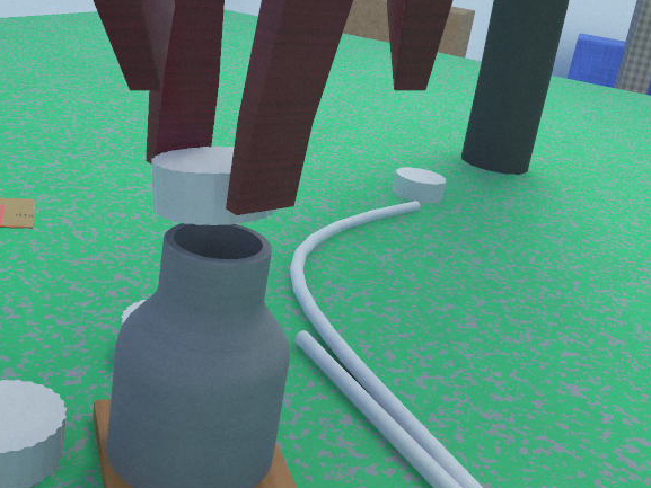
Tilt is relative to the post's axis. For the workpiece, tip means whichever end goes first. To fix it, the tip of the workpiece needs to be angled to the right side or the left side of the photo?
It needs to be angled to the left side.

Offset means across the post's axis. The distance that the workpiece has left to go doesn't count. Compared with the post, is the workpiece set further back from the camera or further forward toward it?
Further back

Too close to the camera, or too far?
Too far.

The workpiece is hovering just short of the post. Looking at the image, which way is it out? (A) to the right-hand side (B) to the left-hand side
B

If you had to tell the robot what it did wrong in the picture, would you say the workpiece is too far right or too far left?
I'd say it's too far left.

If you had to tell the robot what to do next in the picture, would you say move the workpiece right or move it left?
I'd say move it right.

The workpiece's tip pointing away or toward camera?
toward

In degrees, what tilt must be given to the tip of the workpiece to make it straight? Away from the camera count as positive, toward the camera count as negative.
+4.5°
